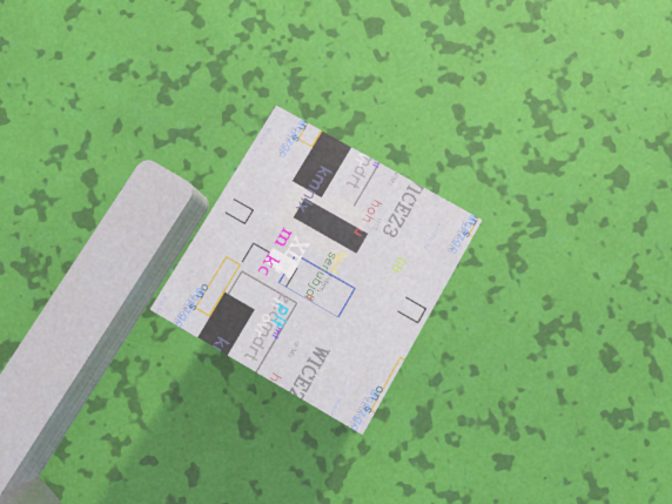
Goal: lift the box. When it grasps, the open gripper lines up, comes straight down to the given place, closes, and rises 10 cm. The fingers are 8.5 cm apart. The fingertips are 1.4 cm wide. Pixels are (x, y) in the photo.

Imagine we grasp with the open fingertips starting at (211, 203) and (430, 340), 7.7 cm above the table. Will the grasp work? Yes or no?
Yes
